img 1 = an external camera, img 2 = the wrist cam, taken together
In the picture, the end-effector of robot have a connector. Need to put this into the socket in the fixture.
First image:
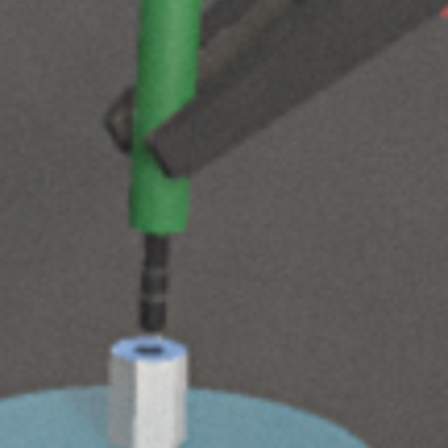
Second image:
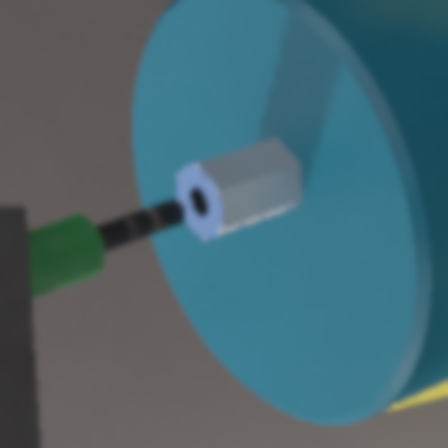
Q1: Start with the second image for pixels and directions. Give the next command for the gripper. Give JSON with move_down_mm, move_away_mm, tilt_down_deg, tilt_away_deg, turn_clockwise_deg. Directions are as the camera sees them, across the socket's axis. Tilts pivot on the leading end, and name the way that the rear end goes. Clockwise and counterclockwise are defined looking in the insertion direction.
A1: {"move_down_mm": -0.2, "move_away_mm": -0.1, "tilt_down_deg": -1, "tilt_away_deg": 1, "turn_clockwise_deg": 0}
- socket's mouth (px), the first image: (149, 350)
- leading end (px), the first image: (151, 329)
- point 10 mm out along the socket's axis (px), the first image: (152, 276)
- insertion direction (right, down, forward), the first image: [0.01, 0.94, 0.34]
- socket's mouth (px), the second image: (199, 201)
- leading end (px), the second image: (180, 210)
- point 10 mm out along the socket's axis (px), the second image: (133, 224)
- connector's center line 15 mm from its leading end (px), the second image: (79, 246)
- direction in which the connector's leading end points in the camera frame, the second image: [0.83, -0.29, 0.48]
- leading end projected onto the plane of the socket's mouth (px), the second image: (199, 203)
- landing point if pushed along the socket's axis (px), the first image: (150, 350)
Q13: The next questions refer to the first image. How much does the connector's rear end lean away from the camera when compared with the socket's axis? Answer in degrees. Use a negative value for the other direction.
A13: 1
